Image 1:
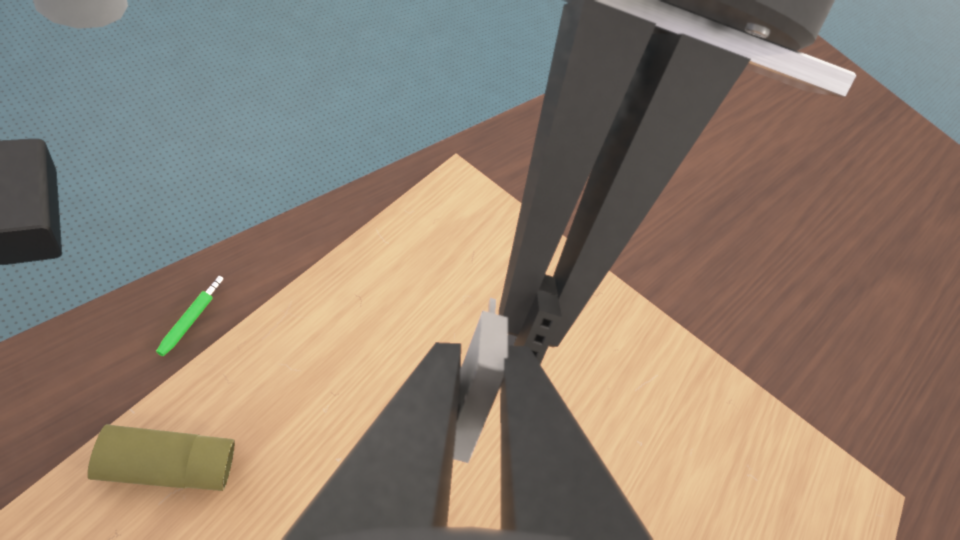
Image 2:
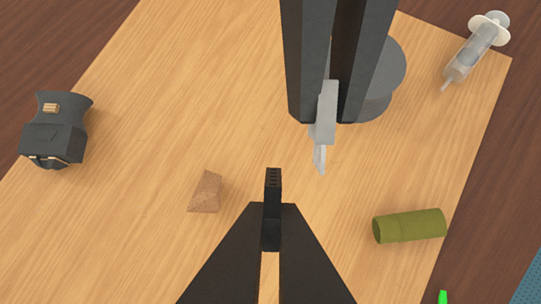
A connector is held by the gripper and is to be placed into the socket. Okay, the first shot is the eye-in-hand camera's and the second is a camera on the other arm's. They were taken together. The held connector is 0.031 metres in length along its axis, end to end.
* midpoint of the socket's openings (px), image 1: [532, 355]
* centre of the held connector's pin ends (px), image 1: [479, 333]
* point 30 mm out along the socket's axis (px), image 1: [539, 428]
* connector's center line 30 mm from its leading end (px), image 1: [473, 411]
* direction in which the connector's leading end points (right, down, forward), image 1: [0.04, -0.46, 0.89]
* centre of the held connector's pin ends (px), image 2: [317, 168]
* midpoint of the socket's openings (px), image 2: [273, 176]
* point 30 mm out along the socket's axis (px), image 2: [276, 96]
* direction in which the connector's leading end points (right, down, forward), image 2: [-0.04, 0.99, 0.16]
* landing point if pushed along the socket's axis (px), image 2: [316, 181]
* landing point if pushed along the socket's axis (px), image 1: [480, 324]
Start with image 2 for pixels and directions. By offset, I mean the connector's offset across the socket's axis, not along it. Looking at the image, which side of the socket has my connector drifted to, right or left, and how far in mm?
Right, 16.4 mm
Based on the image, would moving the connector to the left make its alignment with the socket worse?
No
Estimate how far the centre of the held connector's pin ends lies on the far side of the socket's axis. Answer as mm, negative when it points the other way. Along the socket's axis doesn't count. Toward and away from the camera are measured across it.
-3.3
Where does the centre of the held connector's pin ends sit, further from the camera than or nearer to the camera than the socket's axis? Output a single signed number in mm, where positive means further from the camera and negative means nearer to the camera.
-3.3
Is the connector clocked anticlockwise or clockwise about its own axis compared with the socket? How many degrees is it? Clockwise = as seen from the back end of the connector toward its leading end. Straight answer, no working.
anticlockwise, 1°
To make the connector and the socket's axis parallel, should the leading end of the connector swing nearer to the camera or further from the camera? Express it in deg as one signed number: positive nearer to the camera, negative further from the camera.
-3
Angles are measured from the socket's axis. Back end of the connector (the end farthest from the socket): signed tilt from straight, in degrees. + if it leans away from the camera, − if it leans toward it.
3°
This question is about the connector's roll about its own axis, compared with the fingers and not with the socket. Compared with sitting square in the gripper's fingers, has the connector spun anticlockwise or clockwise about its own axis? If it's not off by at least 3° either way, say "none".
clockwise
